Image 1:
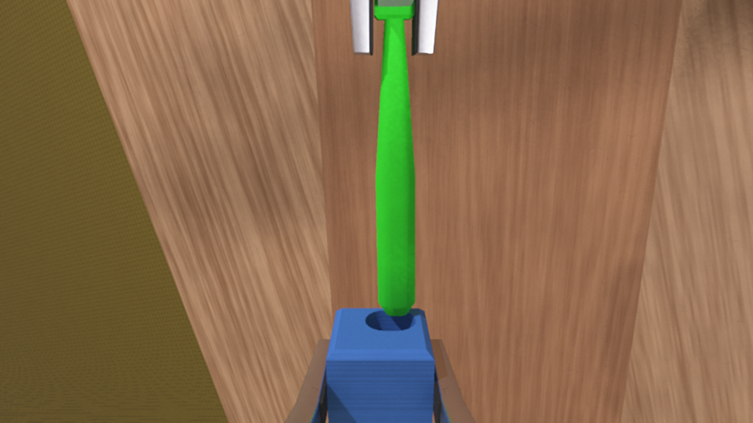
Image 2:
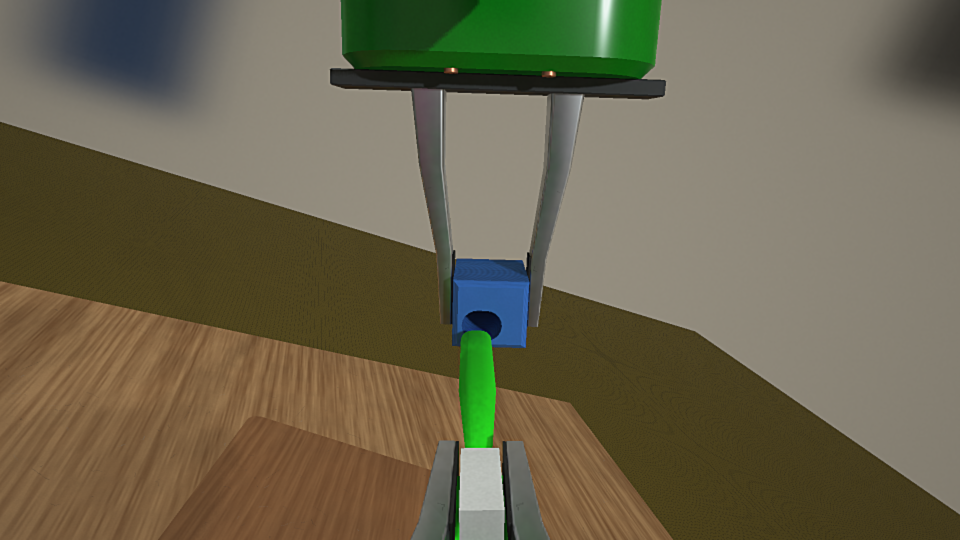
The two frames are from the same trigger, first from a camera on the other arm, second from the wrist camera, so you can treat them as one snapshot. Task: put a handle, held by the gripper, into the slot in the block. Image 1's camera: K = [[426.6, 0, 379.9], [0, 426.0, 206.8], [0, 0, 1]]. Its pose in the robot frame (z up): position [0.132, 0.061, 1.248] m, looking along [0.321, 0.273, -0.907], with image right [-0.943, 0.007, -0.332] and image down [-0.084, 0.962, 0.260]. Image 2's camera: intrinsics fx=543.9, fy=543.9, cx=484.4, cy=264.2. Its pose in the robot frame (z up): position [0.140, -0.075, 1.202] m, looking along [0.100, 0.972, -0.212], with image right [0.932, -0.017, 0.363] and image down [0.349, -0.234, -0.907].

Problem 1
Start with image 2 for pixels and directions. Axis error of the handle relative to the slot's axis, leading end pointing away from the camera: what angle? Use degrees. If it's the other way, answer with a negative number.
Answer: 0

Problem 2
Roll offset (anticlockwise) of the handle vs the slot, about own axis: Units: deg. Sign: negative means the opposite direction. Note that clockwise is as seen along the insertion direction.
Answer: +2

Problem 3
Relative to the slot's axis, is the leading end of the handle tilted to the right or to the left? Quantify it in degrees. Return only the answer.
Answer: left, 1°

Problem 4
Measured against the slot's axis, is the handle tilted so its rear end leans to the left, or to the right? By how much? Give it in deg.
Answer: right, 1°

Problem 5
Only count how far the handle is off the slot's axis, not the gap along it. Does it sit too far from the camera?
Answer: Yes.

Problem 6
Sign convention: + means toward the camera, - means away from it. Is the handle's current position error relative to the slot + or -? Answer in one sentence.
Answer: The error is -.

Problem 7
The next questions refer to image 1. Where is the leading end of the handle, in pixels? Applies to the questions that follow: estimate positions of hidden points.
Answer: (396, 312)

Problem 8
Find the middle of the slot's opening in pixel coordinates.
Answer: (390, 320)

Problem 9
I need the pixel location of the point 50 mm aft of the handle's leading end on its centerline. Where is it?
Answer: (395, 162)

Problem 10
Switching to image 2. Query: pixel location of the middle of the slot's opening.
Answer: (481, 325)

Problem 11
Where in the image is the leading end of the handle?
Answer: (475, 337)

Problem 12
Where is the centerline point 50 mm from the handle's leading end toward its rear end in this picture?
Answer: (477, 398)

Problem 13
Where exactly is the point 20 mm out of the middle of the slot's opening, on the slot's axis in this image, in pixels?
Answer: (481, 345)

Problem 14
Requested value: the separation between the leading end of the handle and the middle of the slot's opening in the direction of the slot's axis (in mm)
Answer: 0 mm

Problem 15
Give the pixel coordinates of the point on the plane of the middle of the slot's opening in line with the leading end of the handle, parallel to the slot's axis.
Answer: (475, 336)

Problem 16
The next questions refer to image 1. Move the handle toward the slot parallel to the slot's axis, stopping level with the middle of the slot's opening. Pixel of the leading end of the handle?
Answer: (396, 312)

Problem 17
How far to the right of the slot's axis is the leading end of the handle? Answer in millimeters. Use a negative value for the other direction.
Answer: +2

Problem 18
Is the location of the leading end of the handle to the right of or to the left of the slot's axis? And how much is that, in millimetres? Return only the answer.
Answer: right, 2 mm

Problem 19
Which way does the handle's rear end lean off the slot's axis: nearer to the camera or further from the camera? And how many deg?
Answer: 0°

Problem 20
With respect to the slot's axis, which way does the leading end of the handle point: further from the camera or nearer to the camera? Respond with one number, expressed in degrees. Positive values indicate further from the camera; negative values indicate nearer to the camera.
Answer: 0
